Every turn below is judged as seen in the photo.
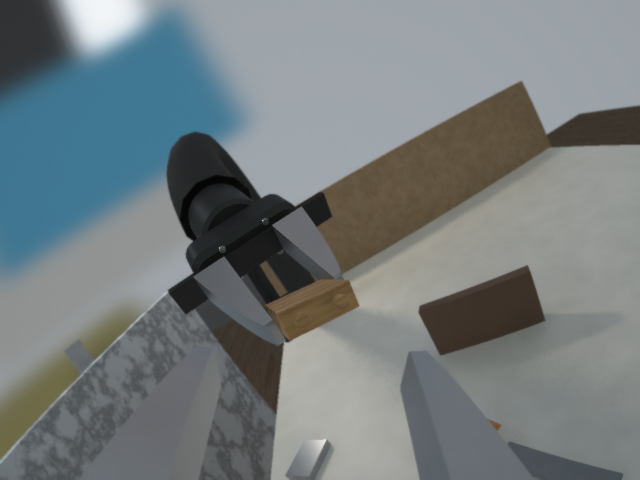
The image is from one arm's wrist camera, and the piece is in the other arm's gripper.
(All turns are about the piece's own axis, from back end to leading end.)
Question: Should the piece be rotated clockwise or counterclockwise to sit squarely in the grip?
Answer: counterclockwise

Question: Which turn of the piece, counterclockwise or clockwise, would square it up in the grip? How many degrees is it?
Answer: counterclockwise, 11°
